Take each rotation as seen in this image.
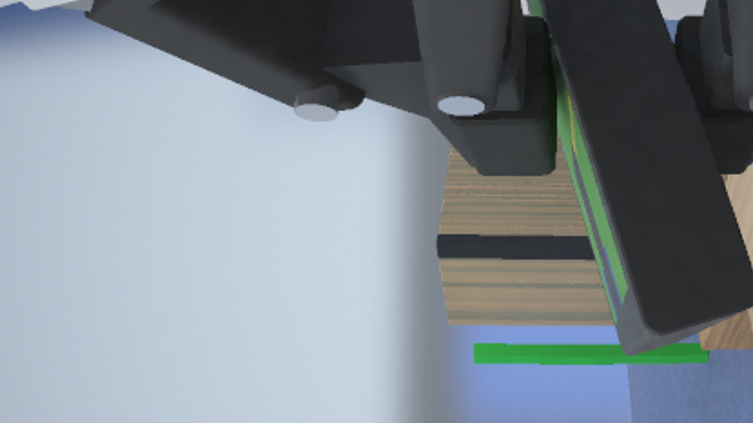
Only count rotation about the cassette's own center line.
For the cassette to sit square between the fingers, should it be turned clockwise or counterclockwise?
Clockwise

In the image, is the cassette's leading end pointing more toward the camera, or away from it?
Away
